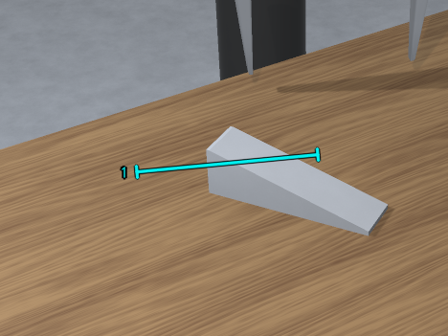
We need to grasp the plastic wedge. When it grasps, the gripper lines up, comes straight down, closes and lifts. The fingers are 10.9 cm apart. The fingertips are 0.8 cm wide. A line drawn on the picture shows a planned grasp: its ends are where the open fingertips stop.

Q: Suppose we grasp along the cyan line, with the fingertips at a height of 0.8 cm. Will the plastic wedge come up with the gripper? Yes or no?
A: No
